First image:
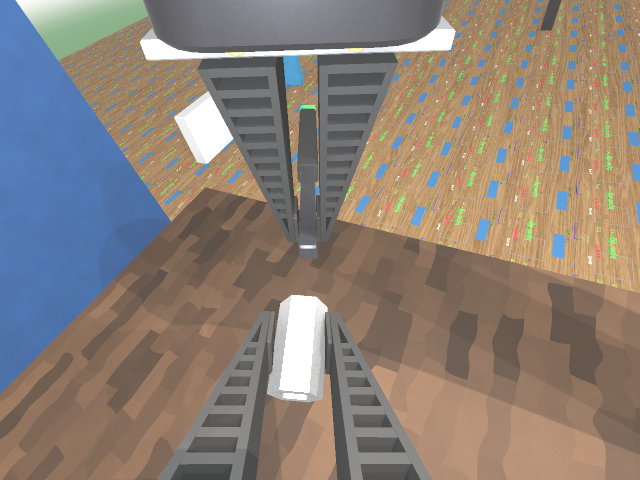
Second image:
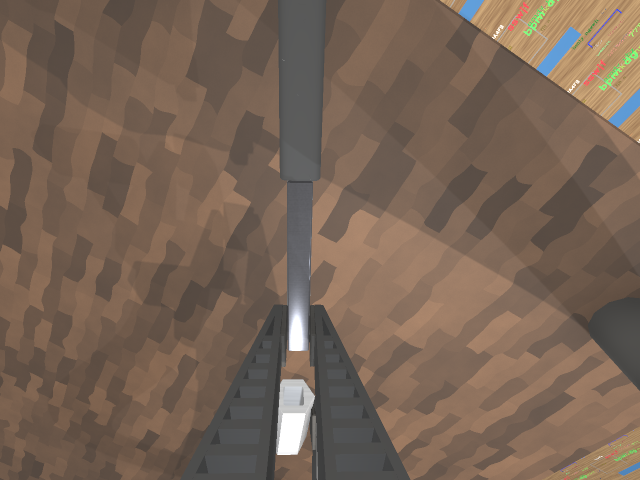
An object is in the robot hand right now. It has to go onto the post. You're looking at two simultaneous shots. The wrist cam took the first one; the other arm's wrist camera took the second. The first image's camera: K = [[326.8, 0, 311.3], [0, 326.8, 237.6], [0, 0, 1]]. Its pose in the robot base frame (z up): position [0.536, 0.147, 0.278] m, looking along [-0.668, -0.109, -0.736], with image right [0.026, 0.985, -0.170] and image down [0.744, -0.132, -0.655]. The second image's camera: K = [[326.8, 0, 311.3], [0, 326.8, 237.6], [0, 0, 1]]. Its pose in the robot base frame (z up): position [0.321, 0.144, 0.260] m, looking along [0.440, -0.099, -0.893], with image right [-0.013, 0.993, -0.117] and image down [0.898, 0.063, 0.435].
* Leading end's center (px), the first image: (303, 304)
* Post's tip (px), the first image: (308, 253)
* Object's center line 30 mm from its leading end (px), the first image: (296, 375)
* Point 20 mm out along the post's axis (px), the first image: (308, 283)
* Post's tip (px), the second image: (298, 345)
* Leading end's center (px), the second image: (293, 395)
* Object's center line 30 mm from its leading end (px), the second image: (288, 429)
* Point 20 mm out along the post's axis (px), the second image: (297, 379)
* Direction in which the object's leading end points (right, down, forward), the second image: [0.12, -0.85, -0.52]
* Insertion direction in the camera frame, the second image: [0.02, -0.94, -0.35]
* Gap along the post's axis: 30.9 mm
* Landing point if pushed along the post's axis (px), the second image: (293, 343)
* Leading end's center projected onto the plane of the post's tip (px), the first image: (304, 255)

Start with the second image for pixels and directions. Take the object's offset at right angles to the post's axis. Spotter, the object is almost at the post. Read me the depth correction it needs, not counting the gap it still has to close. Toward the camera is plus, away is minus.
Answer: +1.1 mm

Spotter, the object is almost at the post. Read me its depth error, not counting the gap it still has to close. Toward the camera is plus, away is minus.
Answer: -1.1 mm

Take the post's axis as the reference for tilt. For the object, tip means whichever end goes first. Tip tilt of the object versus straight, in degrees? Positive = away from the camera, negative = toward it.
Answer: -10.9°

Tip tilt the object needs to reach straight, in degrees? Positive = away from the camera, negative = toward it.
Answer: +10.9°

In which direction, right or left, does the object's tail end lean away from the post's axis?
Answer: Left

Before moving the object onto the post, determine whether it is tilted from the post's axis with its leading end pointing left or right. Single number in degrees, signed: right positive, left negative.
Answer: 5.3

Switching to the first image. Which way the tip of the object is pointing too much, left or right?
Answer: It points too much to the right.

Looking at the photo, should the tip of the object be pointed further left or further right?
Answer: It should be pointed further left.
